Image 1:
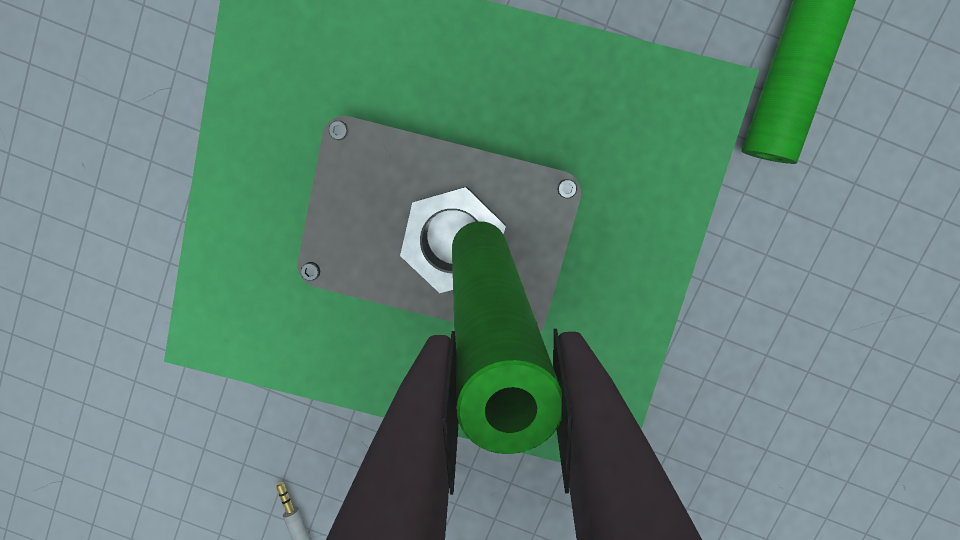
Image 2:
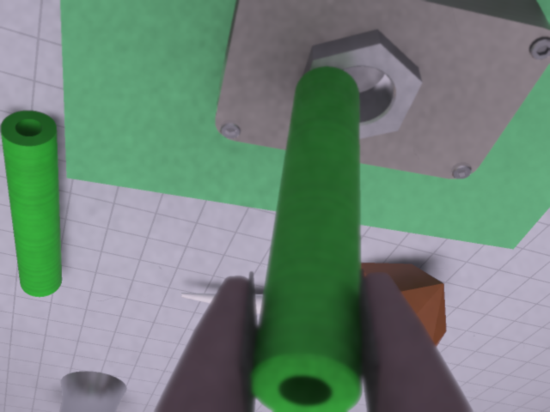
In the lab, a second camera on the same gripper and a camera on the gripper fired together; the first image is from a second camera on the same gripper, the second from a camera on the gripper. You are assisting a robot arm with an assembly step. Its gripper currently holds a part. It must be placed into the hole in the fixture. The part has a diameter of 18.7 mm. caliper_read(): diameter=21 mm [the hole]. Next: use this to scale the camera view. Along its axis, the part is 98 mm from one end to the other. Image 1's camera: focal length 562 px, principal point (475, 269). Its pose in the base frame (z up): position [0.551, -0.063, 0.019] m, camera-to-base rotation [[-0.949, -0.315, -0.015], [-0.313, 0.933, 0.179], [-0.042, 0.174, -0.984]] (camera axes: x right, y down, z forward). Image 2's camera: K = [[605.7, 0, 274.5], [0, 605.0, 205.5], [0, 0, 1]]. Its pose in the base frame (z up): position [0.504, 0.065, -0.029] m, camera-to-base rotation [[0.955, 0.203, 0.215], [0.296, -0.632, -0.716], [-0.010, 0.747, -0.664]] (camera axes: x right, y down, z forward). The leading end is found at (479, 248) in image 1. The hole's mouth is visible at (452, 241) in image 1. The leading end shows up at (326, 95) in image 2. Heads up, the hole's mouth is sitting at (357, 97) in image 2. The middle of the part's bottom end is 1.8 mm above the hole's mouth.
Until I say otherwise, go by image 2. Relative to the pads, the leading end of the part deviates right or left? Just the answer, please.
Right
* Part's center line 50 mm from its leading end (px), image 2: (318, 205)
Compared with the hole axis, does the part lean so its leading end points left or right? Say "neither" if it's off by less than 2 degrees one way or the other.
Right
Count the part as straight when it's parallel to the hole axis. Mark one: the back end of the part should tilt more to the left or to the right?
right
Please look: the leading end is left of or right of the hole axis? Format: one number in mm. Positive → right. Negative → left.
-9
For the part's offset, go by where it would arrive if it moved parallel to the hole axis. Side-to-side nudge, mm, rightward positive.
9 mm
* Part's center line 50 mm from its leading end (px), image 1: (490, 304)
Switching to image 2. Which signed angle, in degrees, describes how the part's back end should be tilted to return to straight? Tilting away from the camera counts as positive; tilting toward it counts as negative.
+9°
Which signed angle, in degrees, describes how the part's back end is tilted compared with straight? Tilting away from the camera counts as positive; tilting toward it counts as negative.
-9°
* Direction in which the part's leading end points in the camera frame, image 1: [-0.05, -0.32, 0.95]
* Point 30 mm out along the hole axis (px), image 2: (367, 169)
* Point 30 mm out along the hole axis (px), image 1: (443, 254)
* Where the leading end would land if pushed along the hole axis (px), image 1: (479, 247)
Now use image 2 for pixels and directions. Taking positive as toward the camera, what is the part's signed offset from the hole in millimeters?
+3 mm
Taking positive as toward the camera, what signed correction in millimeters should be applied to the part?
-3 mm
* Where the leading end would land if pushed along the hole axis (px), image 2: (326, 91)
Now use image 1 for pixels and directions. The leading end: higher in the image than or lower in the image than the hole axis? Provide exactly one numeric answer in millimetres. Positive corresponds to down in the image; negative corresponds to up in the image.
2
